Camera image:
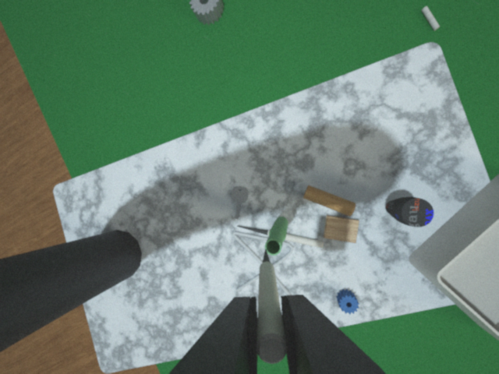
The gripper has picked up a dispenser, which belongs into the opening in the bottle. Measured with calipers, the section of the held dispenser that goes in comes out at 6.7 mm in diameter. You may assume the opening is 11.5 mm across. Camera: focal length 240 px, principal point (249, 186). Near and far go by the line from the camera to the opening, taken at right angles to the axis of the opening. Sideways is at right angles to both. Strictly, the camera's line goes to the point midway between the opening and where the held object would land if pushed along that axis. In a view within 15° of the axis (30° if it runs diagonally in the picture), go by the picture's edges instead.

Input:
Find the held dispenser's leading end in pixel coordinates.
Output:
(265, 250)
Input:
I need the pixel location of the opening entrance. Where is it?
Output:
(273, 247)
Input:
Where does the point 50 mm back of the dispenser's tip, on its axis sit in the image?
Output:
(266, 271)
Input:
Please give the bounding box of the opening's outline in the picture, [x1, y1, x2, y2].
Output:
[266, 240, 279, 254]
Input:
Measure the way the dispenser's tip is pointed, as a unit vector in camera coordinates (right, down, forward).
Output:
[0.05, 0.01, 1.00]
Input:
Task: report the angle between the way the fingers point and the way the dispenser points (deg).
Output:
0°
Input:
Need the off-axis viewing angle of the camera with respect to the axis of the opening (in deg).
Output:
15°
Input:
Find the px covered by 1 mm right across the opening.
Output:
1.2
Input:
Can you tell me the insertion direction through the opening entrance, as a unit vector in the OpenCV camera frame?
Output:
[0.18, 0.00, 0.98]
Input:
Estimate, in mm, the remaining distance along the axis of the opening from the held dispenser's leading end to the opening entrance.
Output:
Hard to tell when looking along the axis: roughly 2 to 24 mm. A look from the side would settle it.
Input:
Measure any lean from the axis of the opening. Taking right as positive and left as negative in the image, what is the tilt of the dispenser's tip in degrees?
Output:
-7°
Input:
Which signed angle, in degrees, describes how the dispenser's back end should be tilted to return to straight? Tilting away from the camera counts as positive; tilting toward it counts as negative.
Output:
+4°
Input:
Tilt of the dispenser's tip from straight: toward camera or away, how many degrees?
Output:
Away, 4°
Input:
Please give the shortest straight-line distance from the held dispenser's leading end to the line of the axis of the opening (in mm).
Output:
5 mm
